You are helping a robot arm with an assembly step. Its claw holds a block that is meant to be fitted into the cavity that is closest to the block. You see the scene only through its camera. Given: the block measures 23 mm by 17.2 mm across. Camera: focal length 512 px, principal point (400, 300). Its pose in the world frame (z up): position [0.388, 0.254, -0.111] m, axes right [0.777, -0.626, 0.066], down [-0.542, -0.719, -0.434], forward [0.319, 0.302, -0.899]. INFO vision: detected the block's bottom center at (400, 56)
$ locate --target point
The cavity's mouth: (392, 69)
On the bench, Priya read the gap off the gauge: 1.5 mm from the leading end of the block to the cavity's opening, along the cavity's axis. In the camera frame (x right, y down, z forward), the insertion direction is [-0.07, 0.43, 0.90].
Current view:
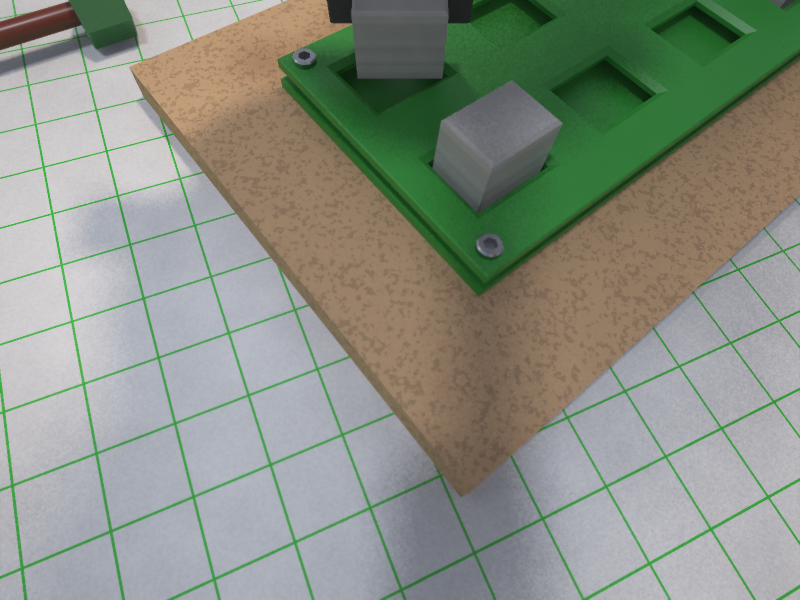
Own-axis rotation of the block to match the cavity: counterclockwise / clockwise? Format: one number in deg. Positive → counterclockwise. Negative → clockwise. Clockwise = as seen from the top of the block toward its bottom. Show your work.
Across its bottom, its midline runs from (362, 56) to (437, 56)
Matched to the cavity, that would run from (369, 75) to (429, 39)
So it's rolled about 39° clockwise
=> 39
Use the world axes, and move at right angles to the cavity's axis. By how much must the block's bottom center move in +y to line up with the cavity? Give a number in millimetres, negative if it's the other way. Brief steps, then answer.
Move right ≈ -1.8 mm, along [0.75, -0.66, 0.00]
Move away from the camera ≈ -3.6 mm, along [0.66, 0.75, 0.00]
y: -1.8 × -0.66 + -3.6 × 0.75 = -1.5 mm
=> -1.5
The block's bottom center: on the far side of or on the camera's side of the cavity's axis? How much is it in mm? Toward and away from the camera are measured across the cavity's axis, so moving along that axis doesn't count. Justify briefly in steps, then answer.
Bottom at (400, 56), cavity at (392, 69)
Gap along the axis ≈ 1.5 mm
Pushed straight in, it lands at (399, 61)
Its miss has a component of 8.9 px away from the camera
Scale that way ≈ 2.5 px/mm
Offset = 8.9 / 2.5 = 3.6 mm
=> far side, 3.6 mm
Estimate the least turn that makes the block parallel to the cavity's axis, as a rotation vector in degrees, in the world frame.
[-1, 6, 0]
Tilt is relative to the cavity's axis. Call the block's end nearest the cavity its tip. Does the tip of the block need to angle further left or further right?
Further left
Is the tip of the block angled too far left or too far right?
Too far right
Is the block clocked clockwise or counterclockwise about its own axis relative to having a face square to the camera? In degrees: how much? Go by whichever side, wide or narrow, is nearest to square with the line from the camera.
0°
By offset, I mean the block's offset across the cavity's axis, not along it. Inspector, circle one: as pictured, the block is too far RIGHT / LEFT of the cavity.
Right
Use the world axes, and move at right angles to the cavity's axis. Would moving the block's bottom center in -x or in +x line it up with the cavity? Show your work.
Move right ≈ -1.8 mm, along [0.75, -0.66, 0.00]
Move away from the camera ≈ -3.6 mm, along [0.66, 0.75, 0.00]
x: -1.8 × 0.75 + -3.6 × 0.66 = -3.7 mm
=> -x
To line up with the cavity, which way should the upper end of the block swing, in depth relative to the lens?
Away from the lens
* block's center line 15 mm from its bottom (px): (400, 9)
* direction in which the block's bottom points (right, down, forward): [0.00, 0.36, 0.93]
